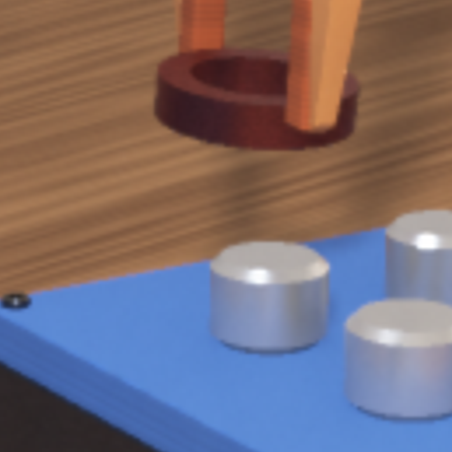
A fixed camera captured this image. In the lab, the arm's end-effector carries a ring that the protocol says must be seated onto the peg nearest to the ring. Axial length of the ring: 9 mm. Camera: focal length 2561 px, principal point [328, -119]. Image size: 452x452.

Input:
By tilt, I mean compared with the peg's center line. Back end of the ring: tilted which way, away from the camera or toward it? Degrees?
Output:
Toward the camera, 3°
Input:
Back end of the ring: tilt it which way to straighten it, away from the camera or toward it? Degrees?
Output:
Away from the camera, 3°
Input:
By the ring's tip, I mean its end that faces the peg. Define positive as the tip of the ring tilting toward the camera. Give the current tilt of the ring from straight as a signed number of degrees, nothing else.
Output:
-3
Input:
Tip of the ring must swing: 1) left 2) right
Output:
2
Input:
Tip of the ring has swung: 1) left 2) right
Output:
1
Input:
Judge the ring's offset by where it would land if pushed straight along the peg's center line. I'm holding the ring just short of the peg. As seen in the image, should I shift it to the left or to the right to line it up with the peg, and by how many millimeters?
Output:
To the right, 4 mm
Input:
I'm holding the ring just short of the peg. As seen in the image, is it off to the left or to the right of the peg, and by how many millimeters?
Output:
To the left, 4 mm
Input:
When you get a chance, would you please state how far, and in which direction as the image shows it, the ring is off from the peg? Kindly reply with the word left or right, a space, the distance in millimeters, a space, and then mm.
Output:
left 4 mm
